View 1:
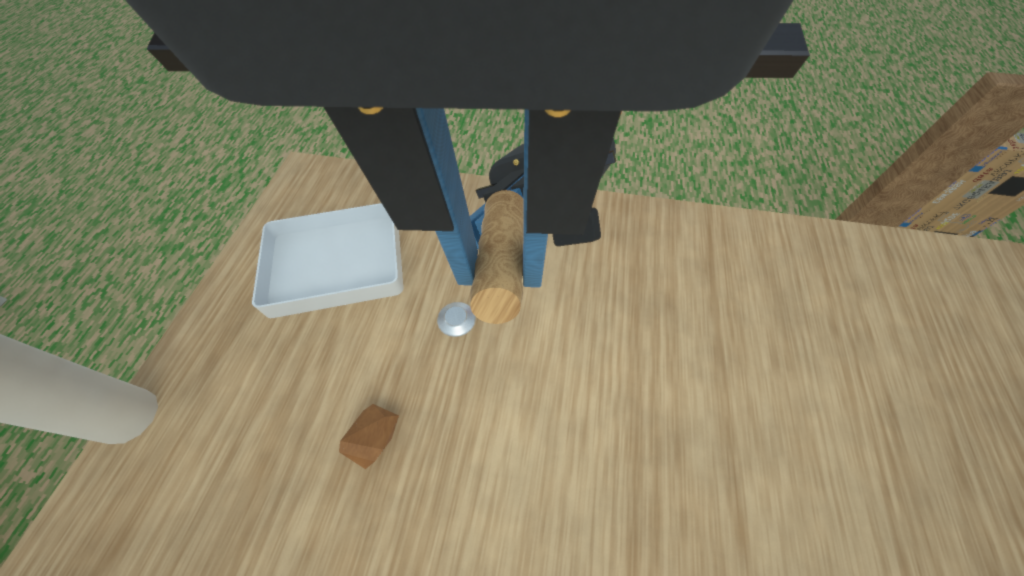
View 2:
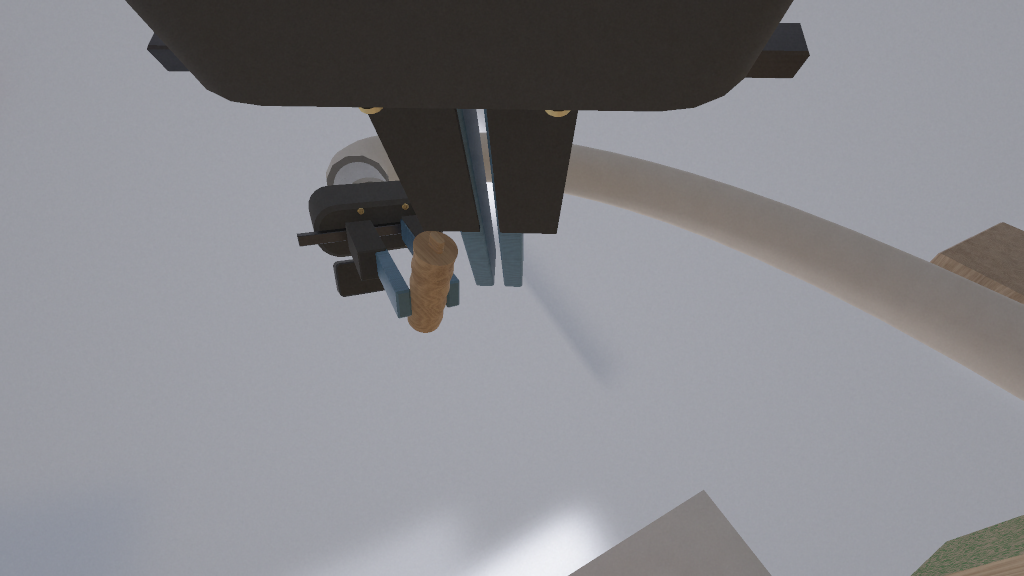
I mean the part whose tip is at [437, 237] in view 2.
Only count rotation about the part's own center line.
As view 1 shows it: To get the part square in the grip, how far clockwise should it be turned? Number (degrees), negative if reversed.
-22.3
